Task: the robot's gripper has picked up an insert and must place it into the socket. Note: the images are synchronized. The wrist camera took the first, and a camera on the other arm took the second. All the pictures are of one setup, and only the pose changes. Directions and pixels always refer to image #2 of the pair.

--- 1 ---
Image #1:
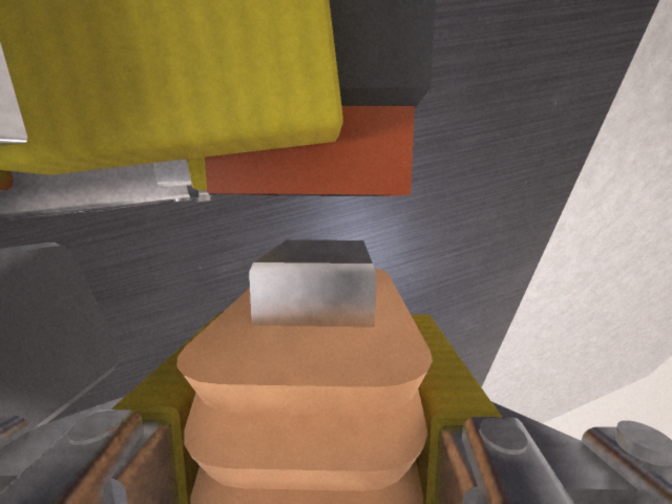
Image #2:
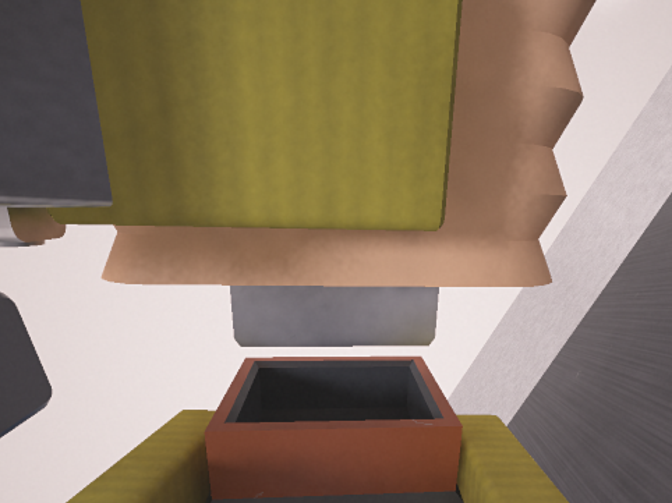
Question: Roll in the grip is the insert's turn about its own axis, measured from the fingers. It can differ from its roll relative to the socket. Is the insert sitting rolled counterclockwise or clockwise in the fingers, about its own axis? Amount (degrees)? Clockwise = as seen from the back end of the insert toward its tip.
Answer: 0°
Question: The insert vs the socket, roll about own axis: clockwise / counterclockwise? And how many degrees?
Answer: 0°
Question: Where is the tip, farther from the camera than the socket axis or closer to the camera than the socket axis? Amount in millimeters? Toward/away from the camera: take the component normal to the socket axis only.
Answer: 0 mm
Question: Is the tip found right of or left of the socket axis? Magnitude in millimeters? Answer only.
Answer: 0 mm
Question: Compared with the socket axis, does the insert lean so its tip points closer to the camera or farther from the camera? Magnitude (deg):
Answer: 0°
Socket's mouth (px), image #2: (335, 385)
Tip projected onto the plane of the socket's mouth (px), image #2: (335, 385)

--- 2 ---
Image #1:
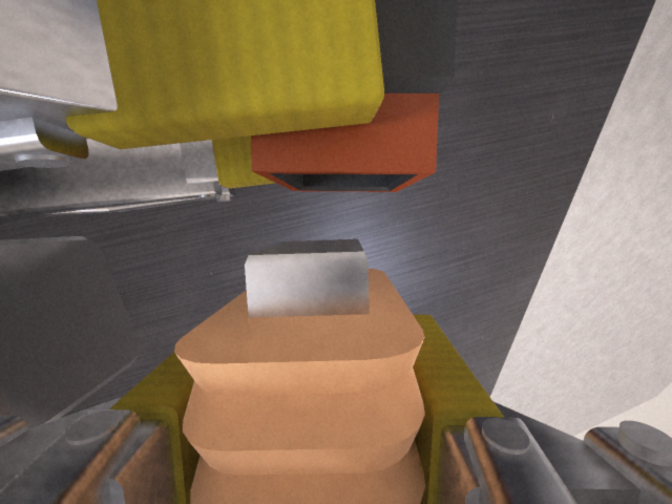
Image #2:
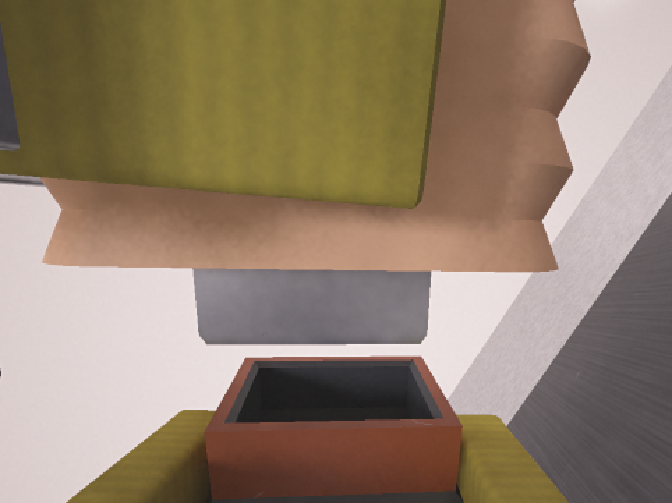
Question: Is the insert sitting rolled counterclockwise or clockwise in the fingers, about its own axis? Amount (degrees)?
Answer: 0°
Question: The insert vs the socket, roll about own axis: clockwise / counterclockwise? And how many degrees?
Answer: 0°
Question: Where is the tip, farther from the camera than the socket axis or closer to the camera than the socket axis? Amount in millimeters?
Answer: Closer, 6 mm
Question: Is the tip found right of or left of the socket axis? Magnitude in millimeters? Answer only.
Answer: Left, 3 mm
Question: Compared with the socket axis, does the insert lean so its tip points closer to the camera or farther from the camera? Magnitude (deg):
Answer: Closer, 3°
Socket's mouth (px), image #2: (335, 385)
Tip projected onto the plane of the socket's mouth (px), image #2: (319, 402)

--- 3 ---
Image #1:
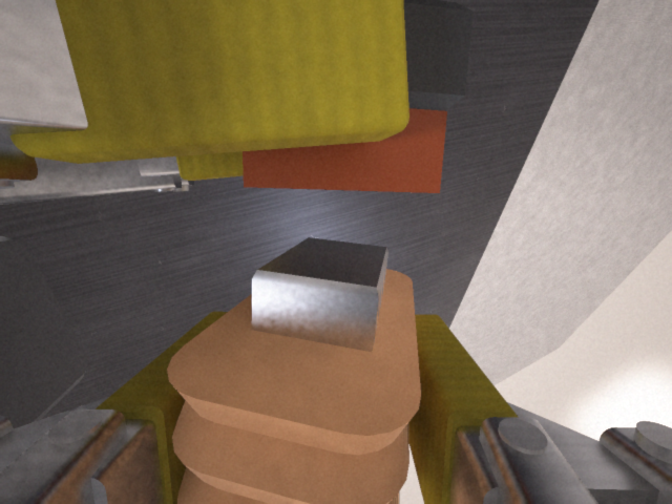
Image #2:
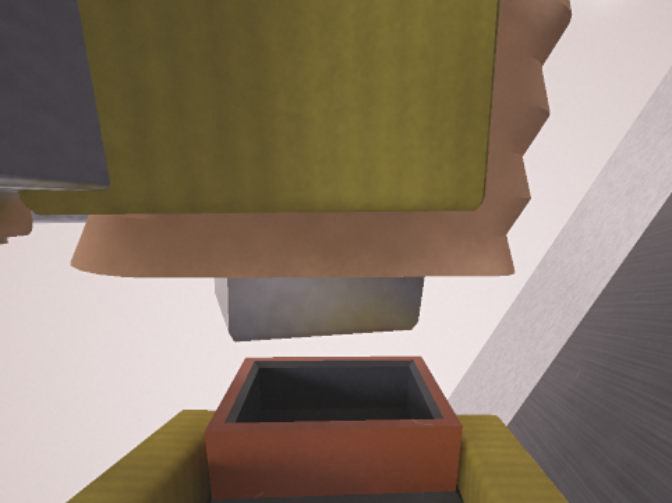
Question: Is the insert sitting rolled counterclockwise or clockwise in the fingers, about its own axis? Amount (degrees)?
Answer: Counterclockwise, 10°
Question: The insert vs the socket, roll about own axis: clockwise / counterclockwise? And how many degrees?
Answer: Counterclockwise, 20°
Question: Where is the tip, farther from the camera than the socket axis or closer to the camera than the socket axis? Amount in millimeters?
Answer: 0 mm
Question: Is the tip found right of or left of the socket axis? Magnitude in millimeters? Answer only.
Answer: Left, 4 mm
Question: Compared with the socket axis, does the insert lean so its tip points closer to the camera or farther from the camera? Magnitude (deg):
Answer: Farther, 2°
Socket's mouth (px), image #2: (335, 385)
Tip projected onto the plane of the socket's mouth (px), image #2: (313, 385)

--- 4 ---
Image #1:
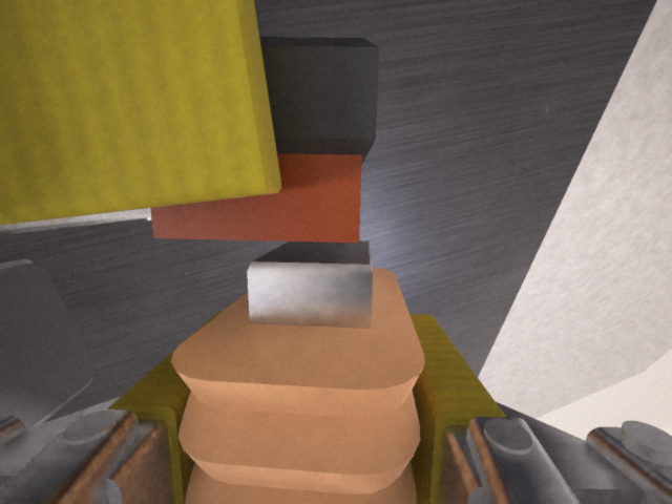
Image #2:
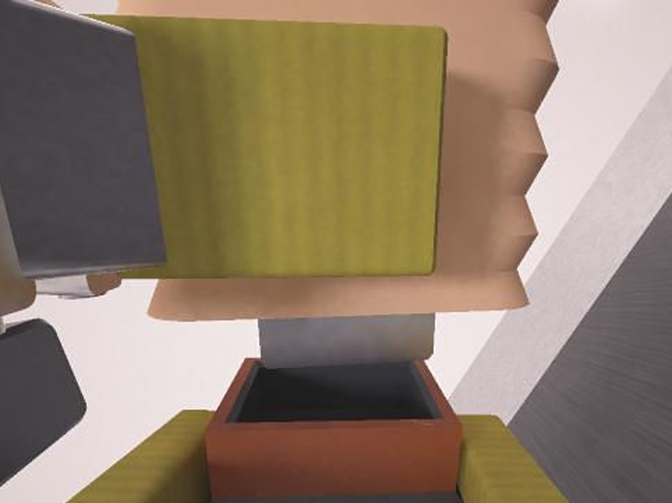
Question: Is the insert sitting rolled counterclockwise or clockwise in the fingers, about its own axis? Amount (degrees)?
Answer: Counterclockwise, 4°
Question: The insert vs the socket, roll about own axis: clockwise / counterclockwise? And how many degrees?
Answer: Counterclockwise, 4°
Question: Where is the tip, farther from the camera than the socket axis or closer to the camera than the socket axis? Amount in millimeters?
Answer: Farther, 7 mm
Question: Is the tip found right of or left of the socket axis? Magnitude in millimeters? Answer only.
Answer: Right, 1 mm
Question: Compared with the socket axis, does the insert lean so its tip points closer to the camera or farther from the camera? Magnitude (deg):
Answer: Closer, 1°
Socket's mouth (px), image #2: (335, 385)
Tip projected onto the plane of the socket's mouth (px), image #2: (343, 369)

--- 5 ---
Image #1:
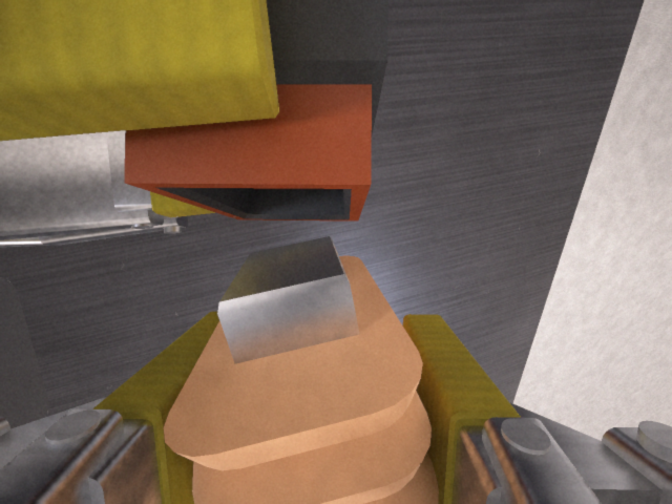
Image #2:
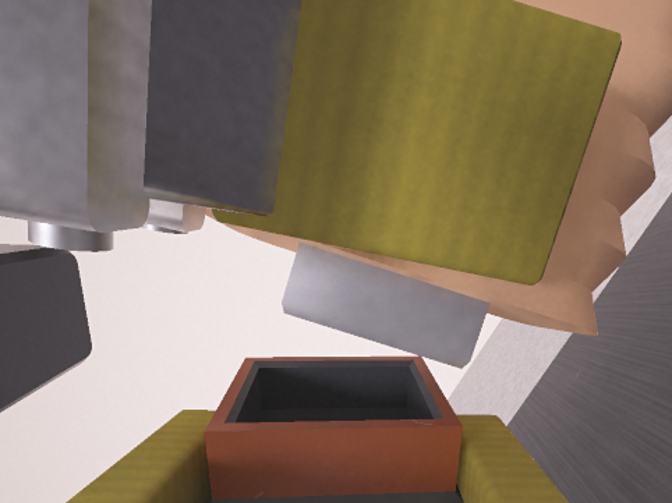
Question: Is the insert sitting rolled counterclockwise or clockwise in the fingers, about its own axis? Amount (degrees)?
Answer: Clockwise, 8°
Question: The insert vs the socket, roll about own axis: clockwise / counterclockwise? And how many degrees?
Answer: Clockwise, 6°
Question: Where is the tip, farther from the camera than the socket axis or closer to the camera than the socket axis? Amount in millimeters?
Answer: 0 mm
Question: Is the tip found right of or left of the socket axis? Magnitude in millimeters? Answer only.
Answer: Right, 6 mm
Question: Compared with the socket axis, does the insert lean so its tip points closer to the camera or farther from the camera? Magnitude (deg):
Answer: Closer, 13°
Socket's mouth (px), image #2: (335, 385)
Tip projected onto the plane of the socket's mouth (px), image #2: (370, 385)

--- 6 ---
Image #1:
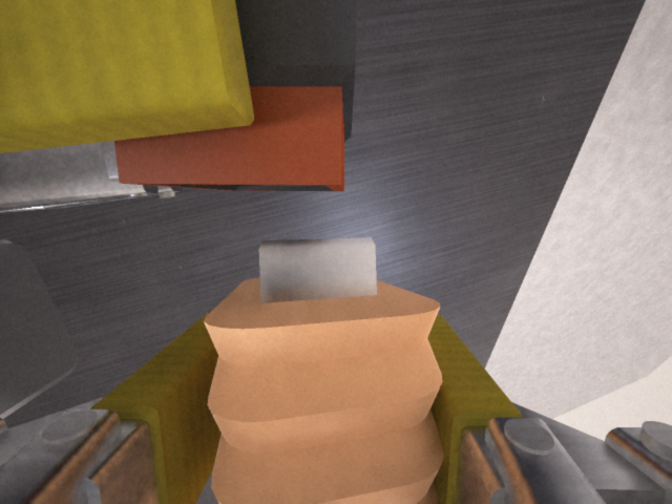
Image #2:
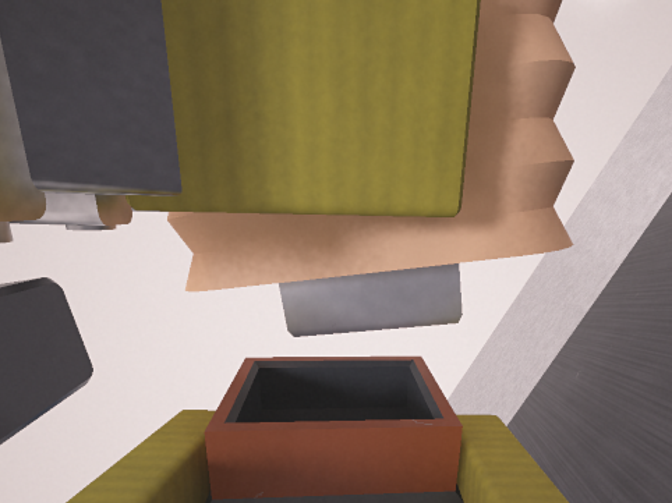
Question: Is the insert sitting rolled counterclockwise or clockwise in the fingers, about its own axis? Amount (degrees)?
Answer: Clockwise, 13°
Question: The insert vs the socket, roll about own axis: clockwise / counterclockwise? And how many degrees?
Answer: Clockwise, 13°
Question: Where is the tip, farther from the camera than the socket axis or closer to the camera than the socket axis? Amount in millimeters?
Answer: Farther, 7 mm
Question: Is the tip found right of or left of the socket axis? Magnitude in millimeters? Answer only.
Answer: Right, 7 mm
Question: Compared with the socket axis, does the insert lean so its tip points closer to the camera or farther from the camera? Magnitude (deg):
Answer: Closer, 2°
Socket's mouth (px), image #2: (335, 385)
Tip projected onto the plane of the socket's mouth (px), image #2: (377, 369)
